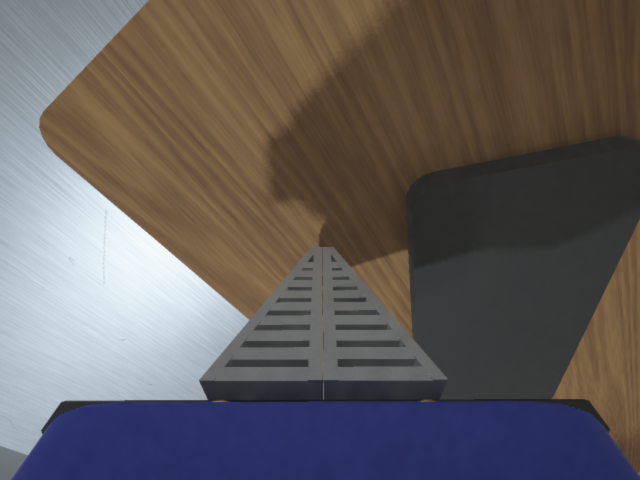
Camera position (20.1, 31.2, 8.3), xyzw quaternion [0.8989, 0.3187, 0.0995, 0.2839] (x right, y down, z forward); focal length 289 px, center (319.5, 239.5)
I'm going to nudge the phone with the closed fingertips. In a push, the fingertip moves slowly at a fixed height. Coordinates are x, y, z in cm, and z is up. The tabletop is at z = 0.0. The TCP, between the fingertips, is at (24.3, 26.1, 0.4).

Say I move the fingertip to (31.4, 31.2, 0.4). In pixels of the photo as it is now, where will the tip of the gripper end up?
(563, 276)

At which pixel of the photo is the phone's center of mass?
(496, 320)

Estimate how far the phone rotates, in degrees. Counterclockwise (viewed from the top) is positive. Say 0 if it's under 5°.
-36
